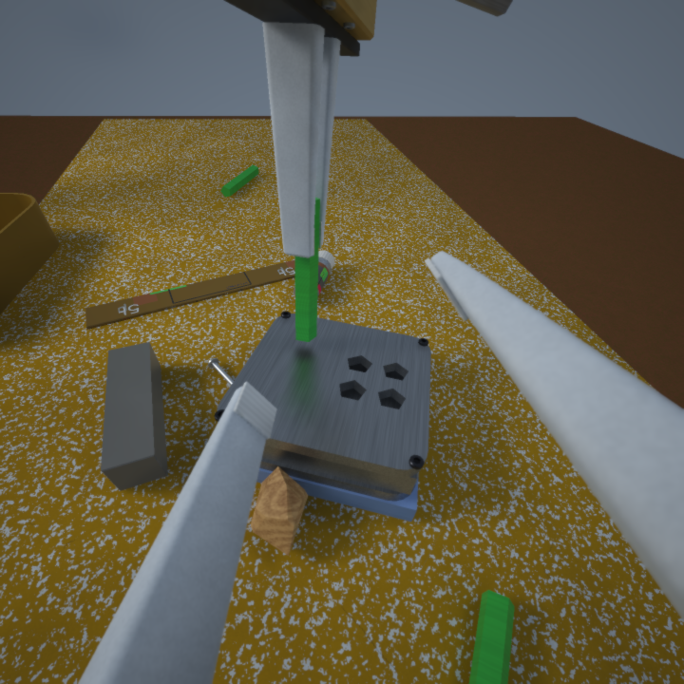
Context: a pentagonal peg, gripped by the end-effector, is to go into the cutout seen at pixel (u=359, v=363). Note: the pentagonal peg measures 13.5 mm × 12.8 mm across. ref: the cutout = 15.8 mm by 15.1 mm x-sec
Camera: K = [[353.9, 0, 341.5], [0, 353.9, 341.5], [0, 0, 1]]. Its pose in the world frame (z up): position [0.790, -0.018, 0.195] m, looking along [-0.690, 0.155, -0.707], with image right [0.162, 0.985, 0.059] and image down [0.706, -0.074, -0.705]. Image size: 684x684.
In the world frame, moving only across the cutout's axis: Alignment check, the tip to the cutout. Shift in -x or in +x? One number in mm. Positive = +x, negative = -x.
+20
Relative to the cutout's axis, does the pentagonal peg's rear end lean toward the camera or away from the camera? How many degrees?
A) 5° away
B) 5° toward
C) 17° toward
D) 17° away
A
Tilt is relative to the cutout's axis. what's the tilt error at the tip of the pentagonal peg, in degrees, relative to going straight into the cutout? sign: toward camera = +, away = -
+5°
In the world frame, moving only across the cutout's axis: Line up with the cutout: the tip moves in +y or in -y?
+y
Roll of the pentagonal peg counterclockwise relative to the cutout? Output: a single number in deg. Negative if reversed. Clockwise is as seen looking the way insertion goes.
-1
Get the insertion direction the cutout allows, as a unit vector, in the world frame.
[0.11, -0.05, -0.99]
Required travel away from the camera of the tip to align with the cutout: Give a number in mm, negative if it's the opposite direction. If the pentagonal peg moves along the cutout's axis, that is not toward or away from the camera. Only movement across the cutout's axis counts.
-13
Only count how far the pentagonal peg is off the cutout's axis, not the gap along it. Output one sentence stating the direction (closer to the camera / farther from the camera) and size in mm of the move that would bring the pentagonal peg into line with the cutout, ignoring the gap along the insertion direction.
Move it 13 mm closer to the camera.
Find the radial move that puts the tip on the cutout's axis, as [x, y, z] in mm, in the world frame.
[20.1, 31.4, 0.8]
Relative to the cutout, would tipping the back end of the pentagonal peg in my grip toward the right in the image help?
Yes
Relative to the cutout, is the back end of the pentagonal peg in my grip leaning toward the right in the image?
No
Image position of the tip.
[305, 336]
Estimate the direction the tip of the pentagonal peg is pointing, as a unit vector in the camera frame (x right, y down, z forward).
[-0.06, 0.83, 0.55]
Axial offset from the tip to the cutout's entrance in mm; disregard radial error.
7 mm
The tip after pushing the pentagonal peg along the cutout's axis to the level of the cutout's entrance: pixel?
[304, 345]
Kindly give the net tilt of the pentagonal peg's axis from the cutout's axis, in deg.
5°
